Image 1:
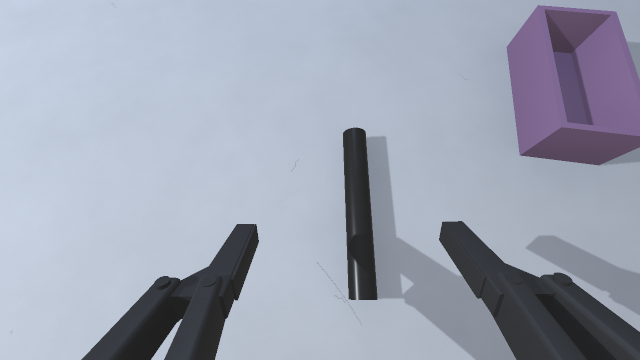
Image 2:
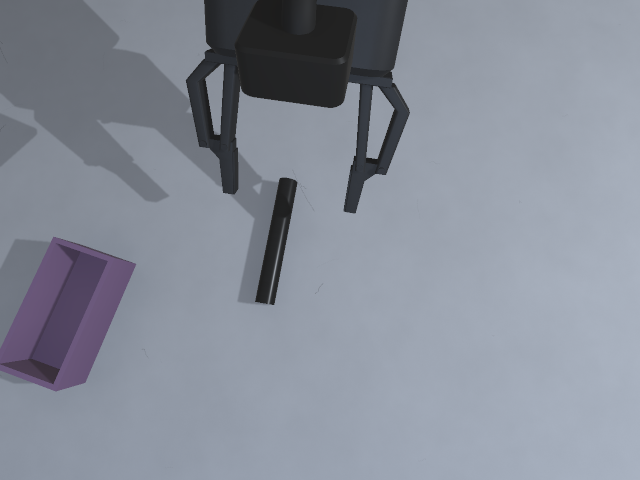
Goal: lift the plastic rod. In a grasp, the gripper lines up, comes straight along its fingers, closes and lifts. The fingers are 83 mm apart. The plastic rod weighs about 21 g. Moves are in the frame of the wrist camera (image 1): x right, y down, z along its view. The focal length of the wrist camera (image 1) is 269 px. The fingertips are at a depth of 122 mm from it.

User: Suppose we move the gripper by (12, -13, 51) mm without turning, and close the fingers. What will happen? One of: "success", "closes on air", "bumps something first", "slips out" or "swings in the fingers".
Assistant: success
